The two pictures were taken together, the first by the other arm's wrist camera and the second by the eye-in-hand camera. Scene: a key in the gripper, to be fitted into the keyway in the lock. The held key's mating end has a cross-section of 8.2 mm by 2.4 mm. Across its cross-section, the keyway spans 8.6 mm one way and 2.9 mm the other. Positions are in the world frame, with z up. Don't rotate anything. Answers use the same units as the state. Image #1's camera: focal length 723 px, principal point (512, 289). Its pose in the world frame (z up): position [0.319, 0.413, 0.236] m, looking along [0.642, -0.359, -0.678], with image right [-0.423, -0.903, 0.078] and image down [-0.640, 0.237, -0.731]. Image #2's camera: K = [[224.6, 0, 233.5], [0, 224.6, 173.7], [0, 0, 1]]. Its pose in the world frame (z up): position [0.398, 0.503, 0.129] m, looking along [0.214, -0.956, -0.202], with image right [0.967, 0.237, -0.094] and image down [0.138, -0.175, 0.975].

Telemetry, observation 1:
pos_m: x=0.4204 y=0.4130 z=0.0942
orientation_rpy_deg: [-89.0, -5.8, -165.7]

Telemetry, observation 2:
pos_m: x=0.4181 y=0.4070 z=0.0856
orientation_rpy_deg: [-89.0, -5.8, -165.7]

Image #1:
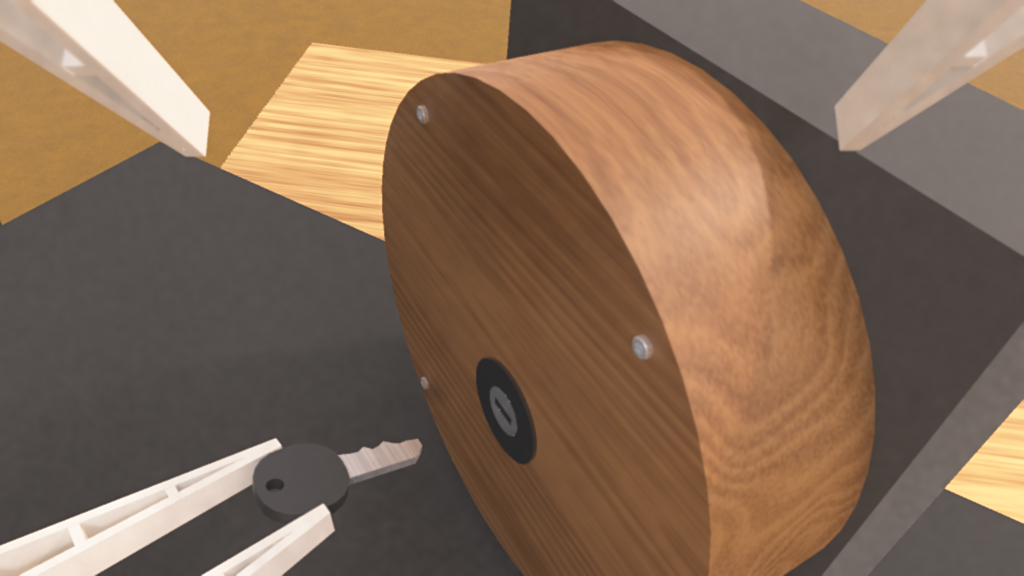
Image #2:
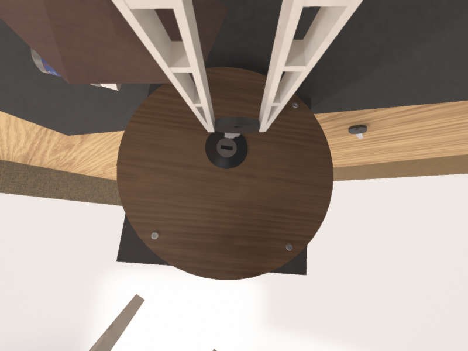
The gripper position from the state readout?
x=0.4181 y=0.4070 z=0.0856

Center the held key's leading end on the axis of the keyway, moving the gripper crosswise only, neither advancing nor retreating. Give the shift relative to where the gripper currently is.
x=-0.0001 y=0.0000 z=-0.0007

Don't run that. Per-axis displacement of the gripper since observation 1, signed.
x=-0.0023 y=-0.0060 z=-0.0086

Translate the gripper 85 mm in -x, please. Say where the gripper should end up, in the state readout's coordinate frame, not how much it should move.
x=0.3331 y=0.4070 z=0.0856
